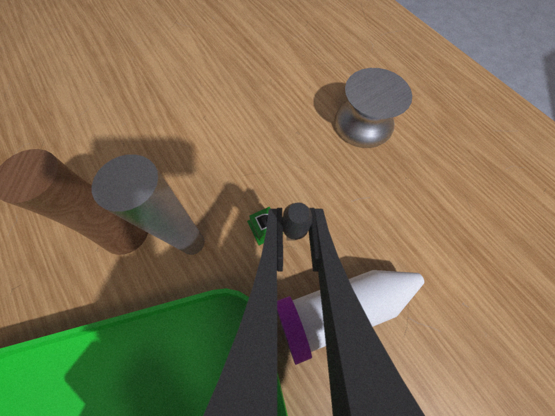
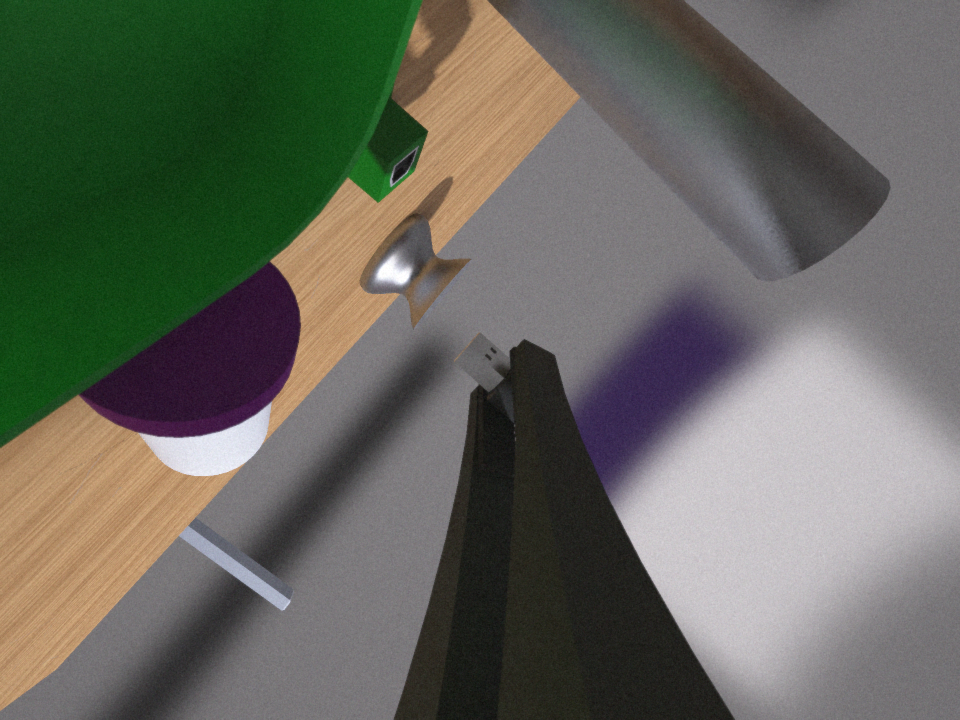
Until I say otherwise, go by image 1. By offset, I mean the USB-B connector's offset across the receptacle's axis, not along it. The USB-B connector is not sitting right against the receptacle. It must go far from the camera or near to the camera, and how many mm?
Far from the camera, by 20 mm.

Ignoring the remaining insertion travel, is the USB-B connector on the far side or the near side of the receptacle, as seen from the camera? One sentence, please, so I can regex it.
It is on the near side.

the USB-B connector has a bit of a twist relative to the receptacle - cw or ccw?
cw

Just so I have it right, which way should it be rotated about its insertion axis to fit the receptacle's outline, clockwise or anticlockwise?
Anticlockwise

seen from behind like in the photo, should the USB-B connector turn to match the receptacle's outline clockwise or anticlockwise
anticlockwise

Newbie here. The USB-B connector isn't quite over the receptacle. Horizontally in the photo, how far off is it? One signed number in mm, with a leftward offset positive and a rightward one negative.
-17 mm

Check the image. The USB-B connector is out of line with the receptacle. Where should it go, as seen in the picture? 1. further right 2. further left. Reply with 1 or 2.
2

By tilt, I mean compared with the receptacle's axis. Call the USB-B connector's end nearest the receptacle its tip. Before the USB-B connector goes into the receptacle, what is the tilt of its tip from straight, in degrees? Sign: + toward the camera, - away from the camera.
-4°

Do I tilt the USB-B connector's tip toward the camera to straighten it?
Yes.
